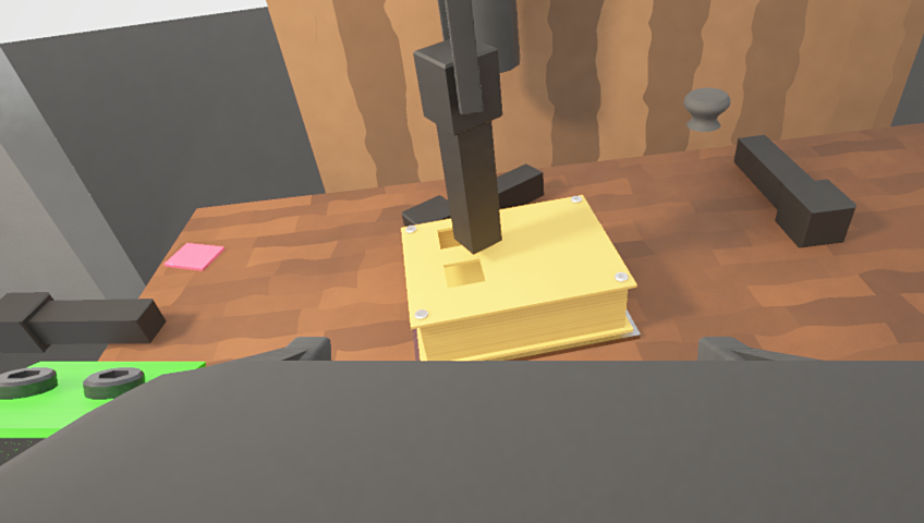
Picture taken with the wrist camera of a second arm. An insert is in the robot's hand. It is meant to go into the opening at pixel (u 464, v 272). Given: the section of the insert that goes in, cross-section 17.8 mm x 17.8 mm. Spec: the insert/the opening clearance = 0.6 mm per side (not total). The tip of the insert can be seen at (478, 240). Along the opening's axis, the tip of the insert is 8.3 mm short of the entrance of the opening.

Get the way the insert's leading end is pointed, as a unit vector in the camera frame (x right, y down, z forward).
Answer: [0.11, 0.76, 0.64]
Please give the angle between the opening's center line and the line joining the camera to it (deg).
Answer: 52
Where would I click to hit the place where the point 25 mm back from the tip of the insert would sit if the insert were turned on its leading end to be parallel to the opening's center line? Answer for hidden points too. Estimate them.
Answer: (472, 198)
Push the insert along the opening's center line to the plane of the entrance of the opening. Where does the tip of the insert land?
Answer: (479, 253)
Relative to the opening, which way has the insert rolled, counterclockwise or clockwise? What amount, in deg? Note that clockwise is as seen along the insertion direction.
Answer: 25 degrees counterclockwise
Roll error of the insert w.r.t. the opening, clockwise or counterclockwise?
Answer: counterclockwise
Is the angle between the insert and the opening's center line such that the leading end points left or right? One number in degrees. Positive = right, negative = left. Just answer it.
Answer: 0
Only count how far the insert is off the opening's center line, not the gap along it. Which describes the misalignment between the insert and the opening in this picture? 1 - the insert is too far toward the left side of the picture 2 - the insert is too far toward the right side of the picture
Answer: 2
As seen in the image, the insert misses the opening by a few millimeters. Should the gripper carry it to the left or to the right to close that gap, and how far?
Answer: To the left, 9.3 mm
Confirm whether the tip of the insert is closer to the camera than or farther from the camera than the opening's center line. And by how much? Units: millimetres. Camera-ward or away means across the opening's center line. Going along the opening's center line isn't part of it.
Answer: 14.4 mm farther
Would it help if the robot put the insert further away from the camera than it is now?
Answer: No
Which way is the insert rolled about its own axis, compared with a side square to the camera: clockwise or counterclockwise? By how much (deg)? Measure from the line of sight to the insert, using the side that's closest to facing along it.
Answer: 30 degrees counterclockwise
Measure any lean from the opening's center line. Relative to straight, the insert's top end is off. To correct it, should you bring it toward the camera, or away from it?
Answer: away
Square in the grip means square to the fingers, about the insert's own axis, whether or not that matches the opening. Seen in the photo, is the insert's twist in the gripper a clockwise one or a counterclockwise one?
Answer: It's a counterclockwise twist.
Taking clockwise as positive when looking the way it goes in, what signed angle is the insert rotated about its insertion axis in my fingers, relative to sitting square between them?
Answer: -25°
